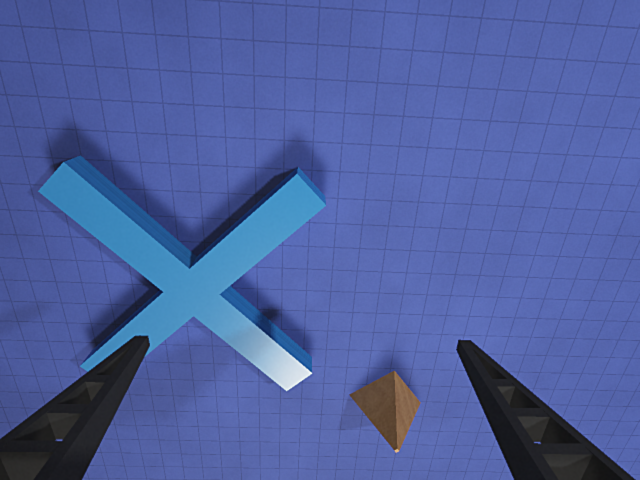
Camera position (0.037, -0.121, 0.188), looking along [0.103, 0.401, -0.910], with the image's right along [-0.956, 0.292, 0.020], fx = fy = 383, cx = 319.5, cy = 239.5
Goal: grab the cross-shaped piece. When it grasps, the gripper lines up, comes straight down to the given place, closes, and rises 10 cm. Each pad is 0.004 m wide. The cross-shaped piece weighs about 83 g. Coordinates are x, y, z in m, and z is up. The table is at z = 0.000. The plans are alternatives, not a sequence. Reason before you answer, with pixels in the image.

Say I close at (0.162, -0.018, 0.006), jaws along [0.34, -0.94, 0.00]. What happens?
Open fingertips: (84, 260) and (219, 379)
Their height above the table: 0.006 m
Way in: clear.
The fingers overlap it by 0.008 m from their tips.
Width at the pads: 0.020 m
Once gripped, the pads press on it about 5° from head-on.
Weight: about 83 g
Center of mass: (195, 286), 0.036 m horizontally from the middle of where it's gripped
The pads can hold that.
Answer: It's held firmly, and lifts cleanly.

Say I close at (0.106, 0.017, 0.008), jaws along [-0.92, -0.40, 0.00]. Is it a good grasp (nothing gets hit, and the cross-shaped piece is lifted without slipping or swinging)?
Open fingertips: (209, 391) and (337, 299)
Their height above the table: 0.008 m
Way in: clear.
The fingers overlap it by 0.006 m from their tips.
Width at the pads: 0.020 m
Once gripped, the pads press on it head-on.
Weight: about 83 g
Center of mass: (195, 286), 0.057 m horizontally from the middle of where it's gripped
The pads can hold that.
Answer: Yes

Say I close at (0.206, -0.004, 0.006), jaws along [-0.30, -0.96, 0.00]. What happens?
Open fingertips: (119, 422) and (79, 286)
Their height above the table: 0.006 m
Way in: clear.
The fingers overlap it by 0.008 m from their tips.
They meet a corner or a slope.
That's too steep for friction to hold.
Answer: It slips out as the fingers close.

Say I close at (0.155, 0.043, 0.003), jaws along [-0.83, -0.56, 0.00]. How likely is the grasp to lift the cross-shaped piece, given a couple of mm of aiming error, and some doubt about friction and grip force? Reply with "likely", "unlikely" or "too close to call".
Open fingertips: (171, 437) and (260, 341)
Their height above the table: 0.003 m
Way in: a finger hits the cross-shaped piece at (254, 351).
Answer: unlikely

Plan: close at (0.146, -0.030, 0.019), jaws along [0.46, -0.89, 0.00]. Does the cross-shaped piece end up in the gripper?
Open fingertips: (76, 251) and (240, 368)
Their height above the table: 0.019 m
Way in: clear.
Between the pads: nothing. They close 0.005 m short of it.
Answer: No
